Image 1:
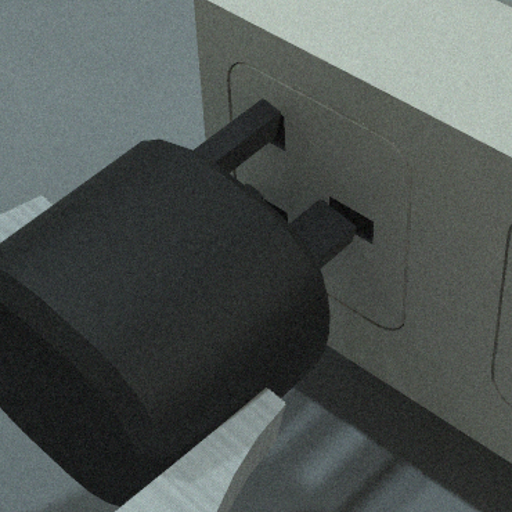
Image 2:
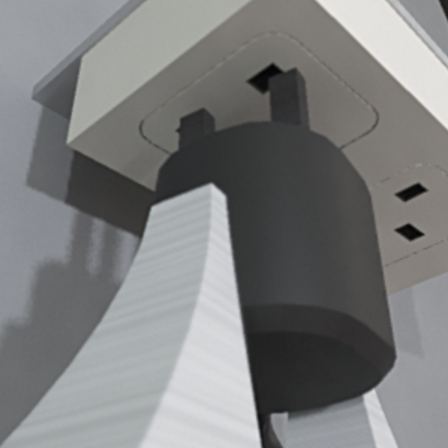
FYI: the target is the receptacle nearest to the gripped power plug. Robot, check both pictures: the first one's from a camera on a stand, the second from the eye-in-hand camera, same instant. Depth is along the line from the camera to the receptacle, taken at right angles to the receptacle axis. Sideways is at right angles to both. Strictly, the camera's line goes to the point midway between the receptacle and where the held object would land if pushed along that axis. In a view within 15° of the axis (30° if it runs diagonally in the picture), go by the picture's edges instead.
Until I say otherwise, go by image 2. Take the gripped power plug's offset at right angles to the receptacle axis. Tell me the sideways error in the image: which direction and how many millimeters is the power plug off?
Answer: Right, 1 mm
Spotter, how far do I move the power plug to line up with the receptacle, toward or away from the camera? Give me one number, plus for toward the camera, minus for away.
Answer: -3 mm
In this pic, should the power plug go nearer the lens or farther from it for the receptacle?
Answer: Farther
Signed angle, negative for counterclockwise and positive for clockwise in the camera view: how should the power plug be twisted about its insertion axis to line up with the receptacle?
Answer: -12.3°
